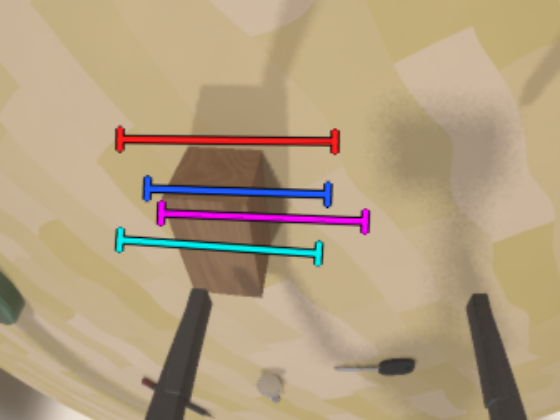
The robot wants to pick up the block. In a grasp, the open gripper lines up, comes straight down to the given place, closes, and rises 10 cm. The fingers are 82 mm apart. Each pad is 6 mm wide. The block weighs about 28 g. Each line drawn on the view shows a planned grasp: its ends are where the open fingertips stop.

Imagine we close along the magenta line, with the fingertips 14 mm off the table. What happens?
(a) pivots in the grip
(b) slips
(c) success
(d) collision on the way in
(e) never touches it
c
